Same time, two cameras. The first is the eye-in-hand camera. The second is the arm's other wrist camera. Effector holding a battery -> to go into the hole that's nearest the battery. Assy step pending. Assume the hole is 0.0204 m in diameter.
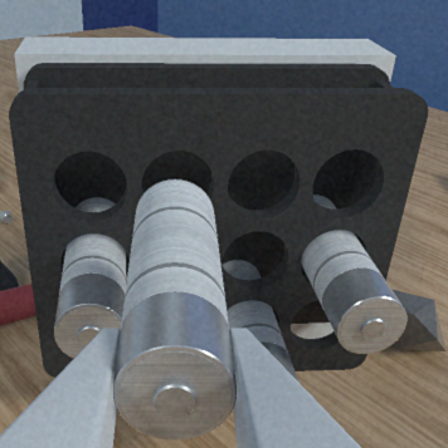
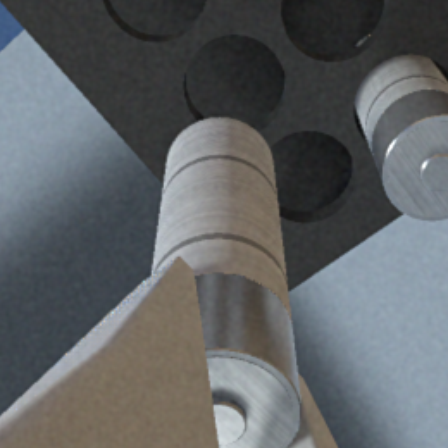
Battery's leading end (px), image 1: (174, 216)
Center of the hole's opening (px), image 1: (177, 186)
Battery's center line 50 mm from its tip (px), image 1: (174, 338)
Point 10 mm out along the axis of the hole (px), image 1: (180, 201)
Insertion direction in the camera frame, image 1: [-0.07, -0.59, 0.81]
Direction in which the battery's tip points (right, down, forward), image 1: [0.00, -0.57, 0.82]
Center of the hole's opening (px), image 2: (234, 87)
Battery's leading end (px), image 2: (220, 167)
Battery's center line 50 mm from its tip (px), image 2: (218, 337)
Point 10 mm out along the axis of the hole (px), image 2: (233, 102)
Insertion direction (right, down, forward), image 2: [0.03, -0.51, 0.86]
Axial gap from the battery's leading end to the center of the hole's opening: 30.4 mm
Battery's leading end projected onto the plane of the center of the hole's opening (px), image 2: (225, 115)
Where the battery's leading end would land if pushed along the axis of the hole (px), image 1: (166, 169)
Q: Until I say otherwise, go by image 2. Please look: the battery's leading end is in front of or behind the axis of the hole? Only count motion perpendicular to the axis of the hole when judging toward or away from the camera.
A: Behind
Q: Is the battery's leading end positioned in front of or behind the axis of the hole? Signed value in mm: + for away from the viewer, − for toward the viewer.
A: +5.7
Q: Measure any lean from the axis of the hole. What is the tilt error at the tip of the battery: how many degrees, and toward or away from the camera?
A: 4° toward the camera
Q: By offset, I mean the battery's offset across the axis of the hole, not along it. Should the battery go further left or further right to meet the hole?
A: right
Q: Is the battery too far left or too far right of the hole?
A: left
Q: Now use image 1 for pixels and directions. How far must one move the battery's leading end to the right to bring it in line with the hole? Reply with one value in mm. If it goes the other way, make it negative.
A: +2.1
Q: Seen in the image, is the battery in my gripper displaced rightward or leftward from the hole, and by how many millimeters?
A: Leftward, 2.1 mm
